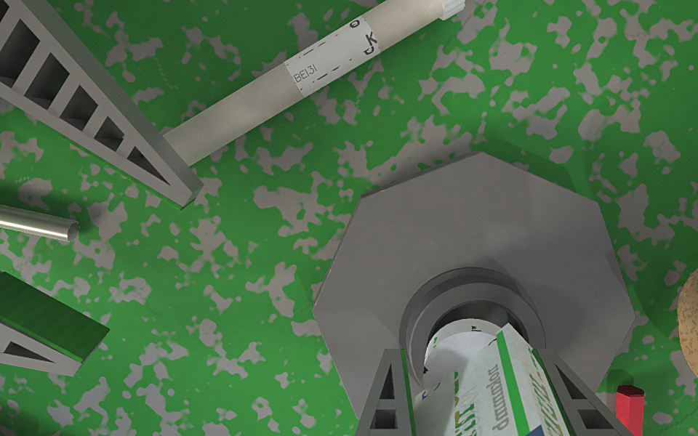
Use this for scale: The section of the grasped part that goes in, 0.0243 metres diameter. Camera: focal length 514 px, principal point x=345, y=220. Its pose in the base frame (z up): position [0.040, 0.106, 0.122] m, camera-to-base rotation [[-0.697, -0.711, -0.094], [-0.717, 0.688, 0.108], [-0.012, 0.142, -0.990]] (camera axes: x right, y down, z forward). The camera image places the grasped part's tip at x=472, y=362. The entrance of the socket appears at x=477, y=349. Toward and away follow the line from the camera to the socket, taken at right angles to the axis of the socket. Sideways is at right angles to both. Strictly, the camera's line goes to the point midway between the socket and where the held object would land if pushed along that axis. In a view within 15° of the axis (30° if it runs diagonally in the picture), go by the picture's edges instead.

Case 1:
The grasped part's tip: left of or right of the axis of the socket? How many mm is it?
Left, 2.9 mm
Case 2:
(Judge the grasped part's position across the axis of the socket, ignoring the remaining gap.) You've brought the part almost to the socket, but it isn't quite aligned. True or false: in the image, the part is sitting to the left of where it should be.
True
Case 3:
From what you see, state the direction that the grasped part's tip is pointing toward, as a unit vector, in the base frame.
[-0.13, -0.14, -0.98]
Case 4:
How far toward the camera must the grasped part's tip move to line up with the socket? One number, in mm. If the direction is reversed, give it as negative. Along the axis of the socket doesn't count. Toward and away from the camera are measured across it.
+0.6
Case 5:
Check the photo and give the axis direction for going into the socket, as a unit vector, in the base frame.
[0.00, 0.00, -1.00]
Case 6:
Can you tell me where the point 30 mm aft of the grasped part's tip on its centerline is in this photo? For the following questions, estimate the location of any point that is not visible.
x=478, y=422
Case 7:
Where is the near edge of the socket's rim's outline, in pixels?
x=454, y=310
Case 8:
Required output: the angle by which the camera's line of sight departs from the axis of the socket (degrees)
25.8°
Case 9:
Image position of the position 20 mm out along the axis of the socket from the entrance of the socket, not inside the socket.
x=499, y=384
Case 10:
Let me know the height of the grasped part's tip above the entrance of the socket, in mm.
3.4 mm
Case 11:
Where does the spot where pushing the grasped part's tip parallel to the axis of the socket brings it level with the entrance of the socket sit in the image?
x=469, y=356
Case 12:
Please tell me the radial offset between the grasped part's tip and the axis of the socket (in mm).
3.0 mm
